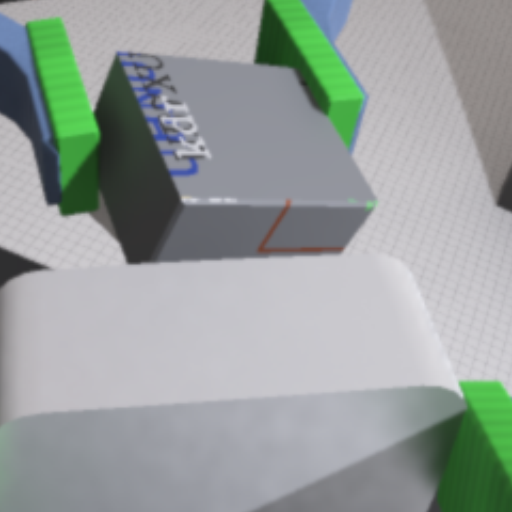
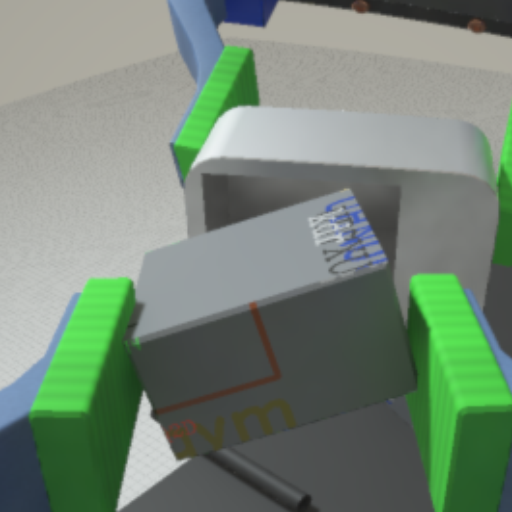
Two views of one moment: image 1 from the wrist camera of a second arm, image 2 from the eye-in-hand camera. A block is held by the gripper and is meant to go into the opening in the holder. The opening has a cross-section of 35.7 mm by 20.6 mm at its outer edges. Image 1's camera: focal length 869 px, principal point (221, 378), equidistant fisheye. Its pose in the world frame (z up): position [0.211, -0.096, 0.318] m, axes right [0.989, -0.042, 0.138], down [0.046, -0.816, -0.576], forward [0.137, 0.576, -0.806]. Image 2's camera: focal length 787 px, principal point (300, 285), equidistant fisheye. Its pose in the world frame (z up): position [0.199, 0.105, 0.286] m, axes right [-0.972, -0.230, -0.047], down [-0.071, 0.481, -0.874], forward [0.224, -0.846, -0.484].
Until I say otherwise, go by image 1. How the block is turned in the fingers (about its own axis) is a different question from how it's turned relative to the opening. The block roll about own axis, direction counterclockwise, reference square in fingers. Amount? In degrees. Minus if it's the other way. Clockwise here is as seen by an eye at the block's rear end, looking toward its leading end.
17

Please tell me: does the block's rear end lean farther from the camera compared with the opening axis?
no

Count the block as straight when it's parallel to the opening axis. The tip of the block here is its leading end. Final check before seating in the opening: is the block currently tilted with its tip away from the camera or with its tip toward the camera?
It is tilted with its tip 16° away from the camera.

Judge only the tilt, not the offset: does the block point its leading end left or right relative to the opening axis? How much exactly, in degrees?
9° right

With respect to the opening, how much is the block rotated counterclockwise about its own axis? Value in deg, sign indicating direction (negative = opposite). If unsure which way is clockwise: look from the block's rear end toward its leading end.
17
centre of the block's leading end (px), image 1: (261, 246)
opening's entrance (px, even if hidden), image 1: (256, 332)
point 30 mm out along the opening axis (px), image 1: (224, 202)
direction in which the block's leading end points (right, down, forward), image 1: [0.34, 0.84, -0.42]
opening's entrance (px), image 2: (299, 228)
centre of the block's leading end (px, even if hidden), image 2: (264, 272)
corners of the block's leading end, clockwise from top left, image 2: (150, 253), (346, 191), (374, 290), (188, 347)
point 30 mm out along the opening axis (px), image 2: (272, 331)
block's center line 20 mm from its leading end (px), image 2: (270, 325)
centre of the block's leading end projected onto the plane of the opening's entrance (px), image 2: (280, 220)
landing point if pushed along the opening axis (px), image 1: (282, 323)
